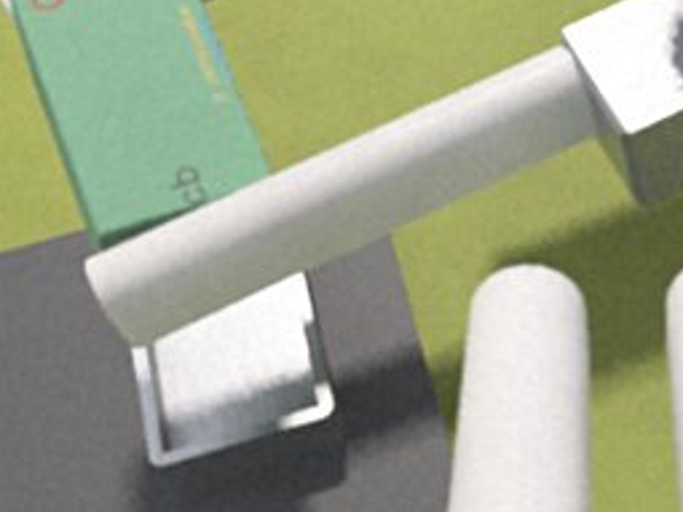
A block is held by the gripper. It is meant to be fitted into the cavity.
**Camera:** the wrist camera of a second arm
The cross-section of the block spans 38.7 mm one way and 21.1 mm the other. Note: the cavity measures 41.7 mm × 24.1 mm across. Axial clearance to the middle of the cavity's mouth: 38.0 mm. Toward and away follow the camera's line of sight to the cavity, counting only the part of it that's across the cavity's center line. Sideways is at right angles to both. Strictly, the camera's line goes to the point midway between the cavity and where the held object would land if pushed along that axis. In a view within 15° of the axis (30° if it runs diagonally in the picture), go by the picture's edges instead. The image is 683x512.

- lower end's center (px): [155, 179]
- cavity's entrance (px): [219, 317]
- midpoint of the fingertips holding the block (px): [64, 156]
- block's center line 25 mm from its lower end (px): [139, 86]
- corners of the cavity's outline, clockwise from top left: [126, 234], [271, 194], [319, 406], [162, 453]
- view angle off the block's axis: 28 degrees
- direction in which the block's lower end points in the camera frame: [-0.24, 0.43, 0.87]
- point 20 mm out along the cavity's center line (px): [182, 251]

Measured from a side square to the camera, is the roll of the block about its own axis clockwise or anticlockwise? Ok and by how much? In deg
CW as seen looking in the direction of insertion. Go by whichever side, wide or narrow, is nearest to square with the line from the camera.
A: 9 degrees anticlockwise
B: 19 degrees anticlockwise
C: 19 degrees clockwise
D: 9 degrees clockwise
A

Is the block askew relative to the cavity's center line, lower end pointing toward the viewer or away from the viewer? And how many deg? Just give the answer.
away, 13 degrees

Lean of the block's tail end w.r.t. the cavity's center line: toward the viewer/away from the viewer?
toward

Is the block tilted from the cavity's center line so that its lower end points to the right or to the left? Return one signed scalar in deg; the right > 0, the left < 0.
-8

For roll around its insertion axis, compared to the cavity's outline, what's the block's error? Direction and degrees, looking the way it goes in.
Counterclockwise 8°

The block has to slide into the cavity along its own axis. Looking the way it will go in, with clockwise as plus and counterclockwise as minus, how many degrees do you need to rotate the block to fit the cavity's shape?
+8°

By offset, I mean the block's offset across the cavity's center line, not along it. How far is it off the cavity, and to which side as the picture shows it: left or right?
1.4 mm to the right

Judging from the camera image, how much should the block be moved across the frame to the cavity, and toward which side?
1.4 mm toward the left
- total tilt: 16 degrees
